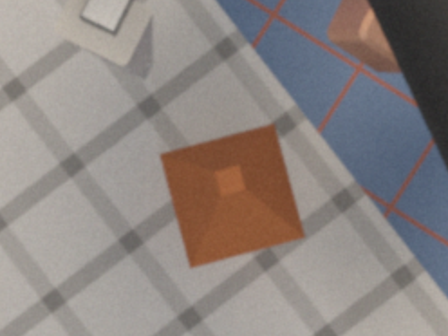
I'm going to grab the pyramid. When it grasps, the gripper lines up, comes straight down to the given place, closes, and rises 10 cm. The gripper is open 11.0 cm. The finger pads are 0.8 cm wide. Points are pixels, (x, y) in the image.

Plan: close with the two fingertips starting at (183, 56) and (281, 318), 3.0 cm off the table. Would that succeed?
Yes
